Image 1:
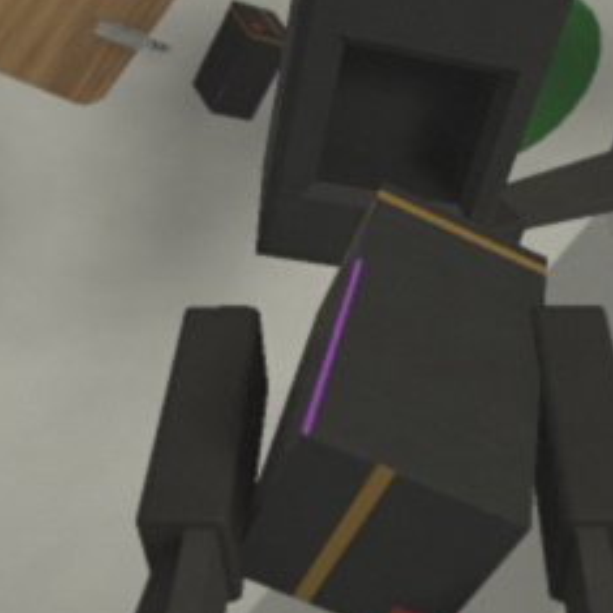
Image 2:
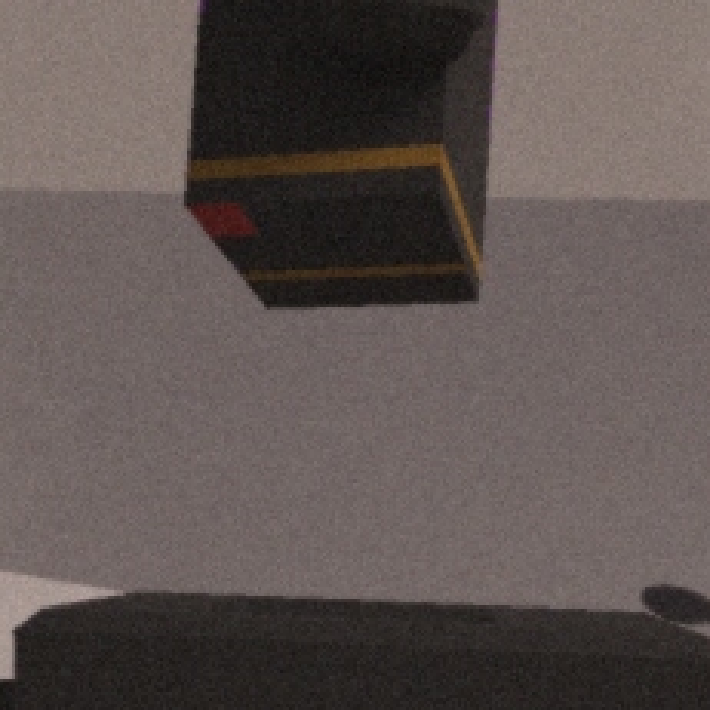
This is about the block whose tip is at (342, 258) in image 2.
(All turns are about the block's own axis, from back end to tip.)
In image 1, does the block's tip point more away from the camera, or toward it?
away
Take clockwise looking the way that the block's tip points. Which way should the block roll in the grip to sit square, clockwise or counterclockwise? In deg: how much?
counterclockwise, 24.0°
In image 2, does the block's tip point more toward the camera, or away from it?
toward
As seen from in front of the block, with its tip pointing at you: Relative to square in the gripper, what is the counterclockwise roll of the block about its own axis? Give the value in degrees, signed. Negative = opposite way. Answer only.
24.0
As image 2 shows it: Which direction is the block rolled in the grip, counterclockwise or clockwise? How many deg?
counterclockwise, 24.0°
